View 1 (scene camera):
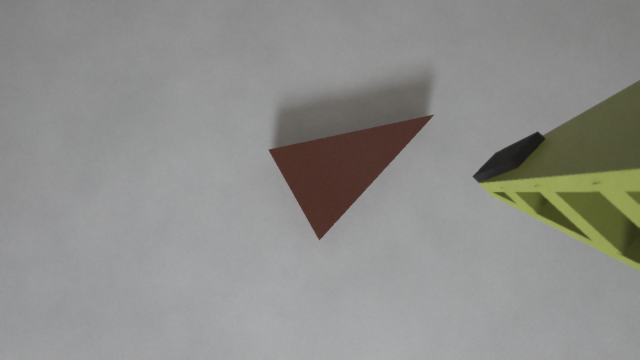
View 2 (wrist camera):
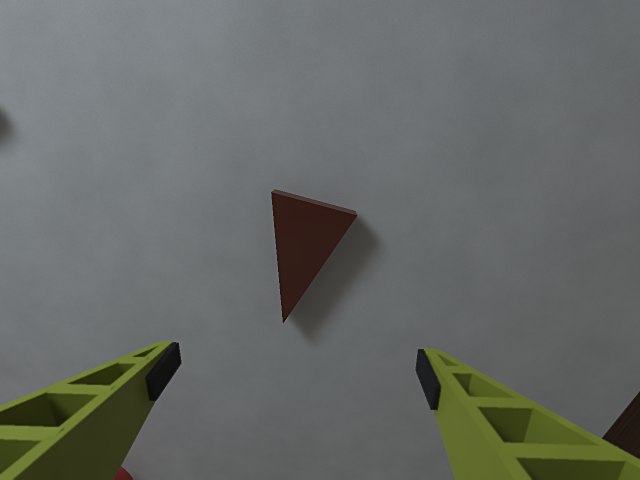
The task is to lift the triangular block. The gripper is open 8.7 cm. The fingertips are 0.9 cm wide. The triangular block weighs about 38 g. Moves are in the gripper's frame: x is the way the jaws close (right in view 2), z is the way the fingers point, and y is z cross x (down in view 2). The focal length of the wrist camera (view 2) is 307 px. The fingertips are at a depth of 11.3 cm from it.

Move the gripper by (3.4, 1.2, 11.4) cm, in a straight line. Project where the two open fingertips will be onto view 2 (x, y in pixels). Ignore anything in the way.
(300, 268) and (419, 270)

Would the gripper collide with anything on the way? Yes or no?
Yes
